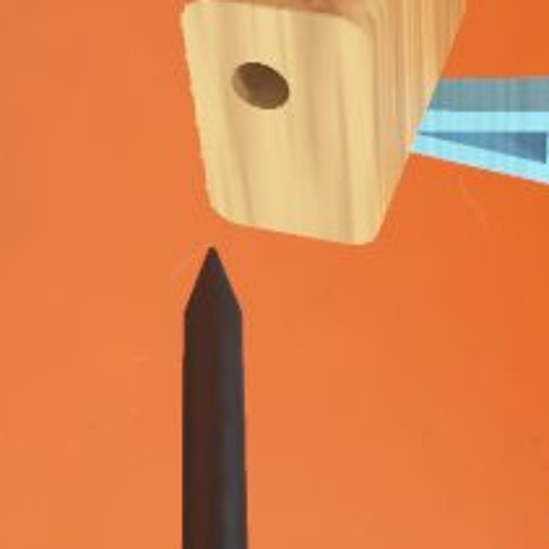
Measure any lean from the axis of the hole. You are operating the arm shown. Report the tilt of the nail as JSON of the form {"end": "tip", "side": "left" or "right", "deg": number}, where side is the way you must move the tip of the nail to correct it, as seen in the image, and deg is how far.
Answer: {"end": "tip", "side": "right", "deg": 19}
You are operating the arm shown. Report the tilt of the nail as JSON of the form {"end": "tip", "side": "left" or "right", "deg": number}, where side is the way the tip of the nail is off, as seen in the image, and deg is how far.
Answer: {"end": "tip", "side": "left", "deg": 19}
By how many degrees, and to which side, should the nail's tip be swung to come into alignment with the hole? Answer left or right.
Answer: 19 degrees, right
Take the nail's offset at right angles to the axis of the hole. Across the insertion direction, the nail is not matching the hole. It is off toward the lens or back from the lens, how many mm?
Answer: Toward the lens, 1.8 mm.
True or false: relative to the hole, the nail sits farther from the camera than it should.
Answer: False
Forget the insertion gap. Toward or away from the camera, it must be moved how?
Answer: Away from the camera
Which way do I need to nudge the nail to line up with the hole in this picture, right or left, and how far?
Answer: Left, 2.6 mm
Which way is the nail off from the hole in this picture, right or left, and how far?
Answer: Right, 2.6 mm
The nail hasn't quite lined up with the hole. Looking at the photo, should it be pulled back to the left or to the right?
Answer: It should be pulled back to the left.
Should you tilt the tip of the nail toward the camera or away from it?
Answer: toward
